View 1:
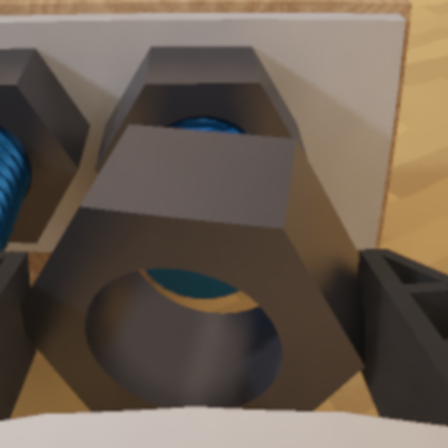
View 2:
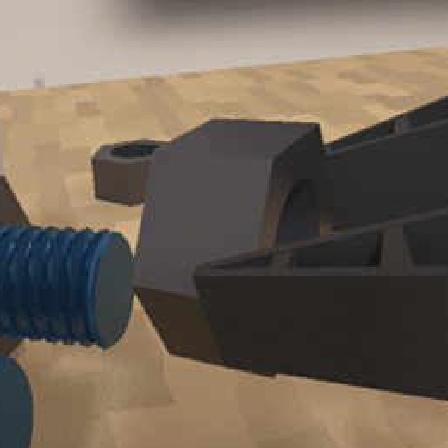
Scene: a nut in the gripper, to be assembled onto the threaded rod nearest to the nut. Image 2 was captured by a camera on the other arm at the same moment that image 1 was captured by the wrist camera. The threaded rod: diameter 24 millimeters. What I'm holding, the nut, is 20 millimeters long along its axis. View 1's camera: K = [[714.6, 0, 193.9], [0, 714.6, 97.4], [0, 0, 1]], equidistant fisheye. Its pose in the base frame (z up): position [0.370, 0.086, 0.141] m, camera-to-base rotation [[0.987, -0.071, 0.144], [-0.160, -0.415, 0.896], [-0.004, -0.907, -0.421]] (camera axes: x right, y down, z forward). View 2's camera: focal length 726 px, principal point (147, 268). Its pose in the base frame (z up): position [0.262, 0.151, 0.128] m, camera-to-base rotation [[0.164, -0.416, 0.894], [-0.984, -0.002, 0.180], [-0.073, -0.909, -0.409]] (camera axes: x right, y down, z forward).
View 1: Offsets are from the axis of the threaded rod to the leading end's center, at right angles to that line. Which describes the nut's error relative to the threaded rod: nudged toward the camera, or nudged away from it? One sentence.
It's nudged toward the camera.
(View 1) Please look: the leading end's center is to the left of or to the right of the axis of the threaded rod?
Right
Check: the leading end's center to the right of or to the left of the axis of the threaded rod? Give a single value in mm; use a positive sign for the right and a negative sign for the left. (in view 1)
0.9
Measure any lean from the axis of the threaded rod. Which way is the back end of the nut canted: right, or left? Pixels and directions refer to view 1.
It's canted left.
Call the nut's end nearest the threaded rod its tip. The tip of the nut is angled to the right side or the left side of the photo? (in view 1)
It is angled to the right side.
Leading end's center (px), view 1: (210, 249)
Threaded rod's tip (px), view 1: (205, 251)
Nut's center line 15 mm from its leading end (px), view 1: (190, 318)
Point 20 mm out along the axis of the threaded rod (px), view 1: (207, 332)
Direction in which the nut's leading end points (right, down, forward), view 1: [0.19, -0.41, 0.89]
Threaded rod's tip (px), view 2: (116, 289)
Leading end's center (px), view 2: (190, 235)
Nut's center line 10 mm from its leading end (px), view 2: (240, 242)
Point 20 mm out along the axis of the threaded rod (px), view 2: (215, 298)
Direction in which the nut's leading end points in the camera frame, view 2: [-0.86, -0.15, 0.48]
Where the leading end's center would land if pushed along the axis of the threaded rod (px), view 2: (111, 231)
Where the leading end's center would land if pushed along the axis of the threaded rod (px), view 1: (208, 191)
